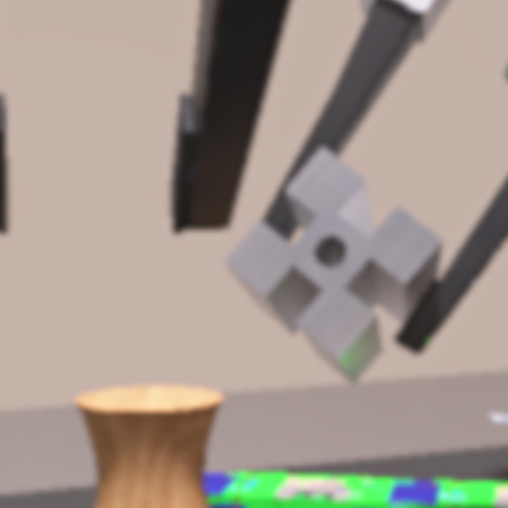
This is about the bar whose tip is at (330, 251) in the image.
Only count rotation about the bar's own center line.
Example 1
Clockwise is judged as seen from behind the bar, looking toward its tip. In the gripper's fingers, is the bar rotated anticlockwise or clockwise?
Anticlockwise
